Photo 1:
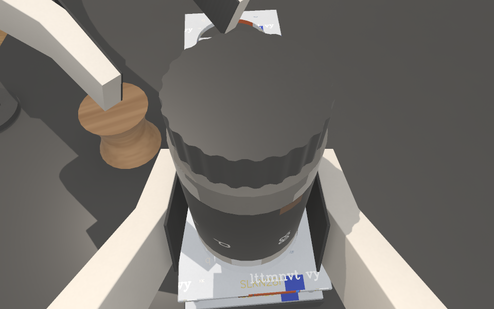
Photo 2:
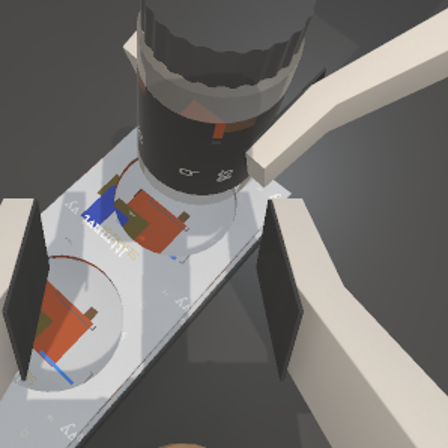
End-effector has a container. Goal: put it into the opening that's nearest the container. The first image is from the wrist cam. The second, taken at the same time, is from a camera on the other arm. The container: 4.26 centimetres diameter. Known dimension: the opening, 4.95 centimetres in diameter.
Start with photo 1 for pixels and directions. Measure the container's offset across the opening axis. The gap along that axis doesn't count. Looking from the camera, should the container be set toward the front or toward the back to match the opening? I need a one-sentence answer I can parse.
It should be set toward the back.

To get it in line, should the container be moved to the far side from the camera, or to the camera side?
To the far side from the camera, 8 mm.
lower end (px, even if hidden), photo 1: [247, 215]
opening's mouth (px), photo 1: [247, 221]
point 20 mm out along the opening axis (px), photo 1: [247, 204]
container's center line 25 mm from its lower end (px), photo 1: [247, 188]
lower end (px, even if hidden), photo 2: [196, 154]
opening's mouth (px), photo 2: [175, 198]
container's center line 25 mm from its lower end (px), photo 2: [204, 113]
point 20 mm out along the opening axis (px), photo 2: [178, 174]
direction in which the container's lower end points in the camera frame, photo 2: [-0.02, 0.42, 0.91]
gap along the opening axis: 26 mm
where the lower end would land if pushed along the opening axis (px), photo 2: [190, 187]
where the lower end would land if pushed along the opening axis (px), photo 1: [247, 237]

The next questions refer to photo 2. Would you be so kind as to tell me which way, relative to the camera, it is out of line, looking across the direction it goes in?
Away from the camera

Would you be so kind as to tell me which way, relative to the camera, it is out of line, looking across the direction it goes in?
Away from the camera

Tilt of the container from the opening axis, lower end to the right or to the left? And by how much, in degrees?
0°
